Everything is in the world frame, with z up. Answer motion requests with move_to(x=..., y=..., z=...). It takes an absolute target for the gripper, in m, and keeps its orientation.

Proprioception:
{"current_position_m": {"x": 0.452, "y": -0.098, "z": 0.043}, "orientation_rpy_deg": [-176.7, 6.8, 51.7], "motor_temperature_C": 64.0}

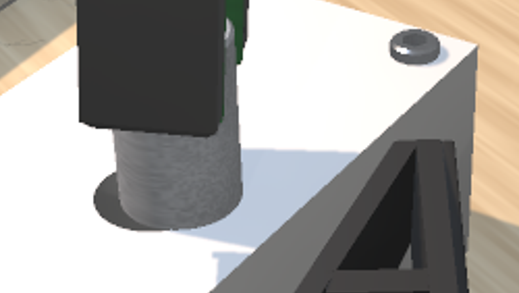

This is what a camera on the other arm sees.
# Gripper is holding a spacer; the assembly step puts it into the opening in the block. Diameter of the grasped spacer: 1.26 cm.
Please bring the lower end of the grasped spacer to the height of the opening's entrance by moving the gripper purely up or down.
move_to(x=0.452, y=-0.098, z=0.043)
